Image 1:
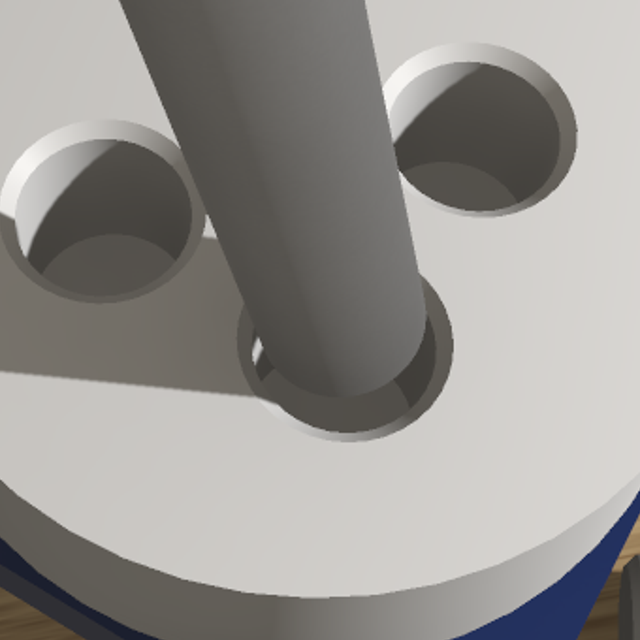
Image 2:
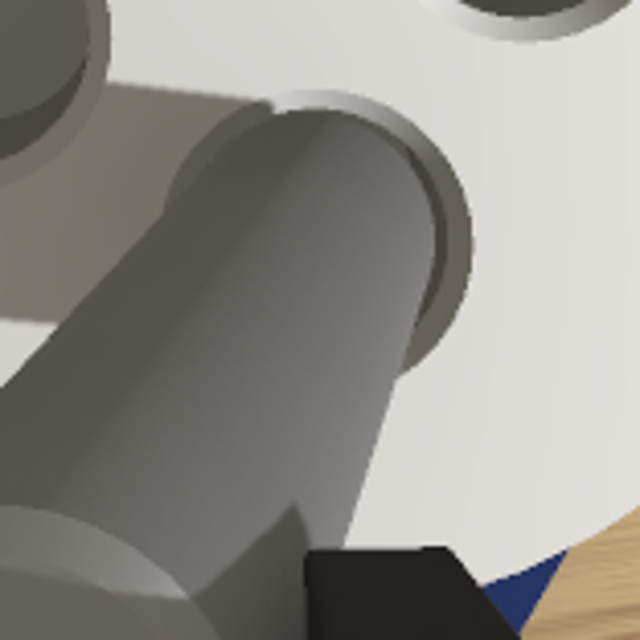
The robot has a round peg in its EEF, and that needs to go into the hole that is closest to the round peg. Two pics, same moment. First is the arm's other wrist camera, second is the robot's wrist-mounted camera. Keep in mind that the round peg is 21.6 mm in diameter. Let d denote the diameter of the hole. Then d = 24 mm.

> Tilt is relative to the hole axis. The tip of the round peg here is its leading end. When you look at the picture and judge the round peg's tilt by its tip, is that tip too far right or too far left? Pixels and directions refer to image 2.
The tip is too far right.

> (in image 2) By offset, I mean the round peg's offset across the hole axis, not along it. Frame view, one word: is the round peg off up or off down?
up
